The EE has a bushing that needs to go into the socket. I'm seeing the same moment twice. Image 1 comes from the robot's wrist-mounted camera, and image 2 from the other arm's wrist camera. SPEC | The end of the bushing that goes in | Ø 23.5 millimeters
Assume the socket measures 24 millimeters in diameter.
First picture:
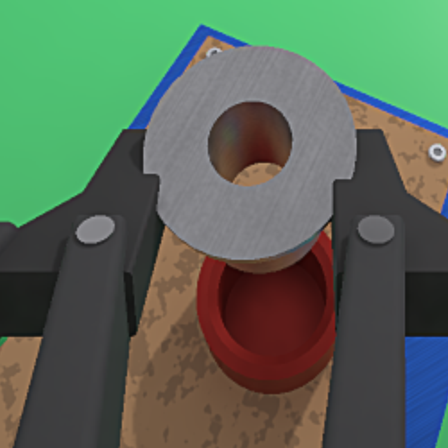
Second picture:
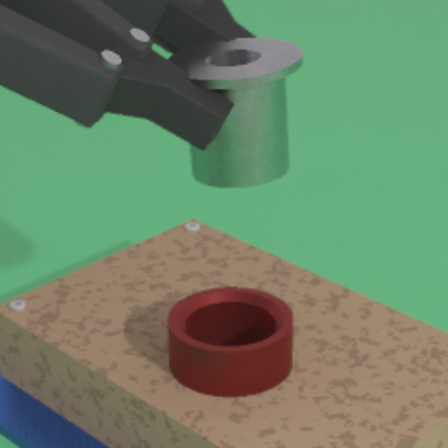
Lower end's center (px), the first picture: (262, 199)
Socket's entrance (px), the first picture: (272, 288)
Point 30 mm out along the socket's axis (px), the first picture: (266, 239)
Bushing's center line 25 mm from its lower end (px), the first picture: (251, 146)
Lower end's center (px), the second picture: (240, 169)
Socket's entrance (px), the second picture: (230, 318)
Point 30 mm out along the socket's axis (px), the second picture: (229, 213)
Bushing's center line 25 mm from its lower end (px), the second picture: (233, 66)
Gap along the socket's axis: 42.0 mm
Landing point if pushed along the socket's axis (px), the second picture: (240, 319)
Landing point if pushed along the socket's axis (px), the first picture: (271, 274)
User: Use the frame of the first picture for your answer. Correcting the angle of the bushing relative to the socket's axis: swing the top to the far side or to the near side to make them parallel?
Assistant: Far side
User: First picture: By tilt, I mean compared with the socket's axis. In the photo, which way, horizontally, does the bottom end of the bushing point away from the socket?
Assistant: Right
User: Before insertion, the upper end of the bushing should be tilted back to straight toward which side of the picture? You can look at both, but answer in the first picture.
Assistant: Right
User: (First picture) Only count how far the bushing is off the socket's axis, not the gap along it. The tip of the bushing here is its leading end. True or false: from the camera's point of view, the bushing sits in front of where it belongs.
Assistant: False
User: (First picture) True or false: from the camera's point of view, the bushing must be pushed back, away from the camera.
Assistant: False
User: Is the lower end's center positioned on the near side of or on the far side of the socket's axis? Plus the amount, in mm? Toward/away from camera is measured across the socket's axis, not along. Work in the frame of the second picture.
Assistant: Near side, 0.7 mm
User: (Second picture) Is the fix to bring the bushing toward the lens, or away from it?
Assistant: Away from the lens, 0.7 mm.
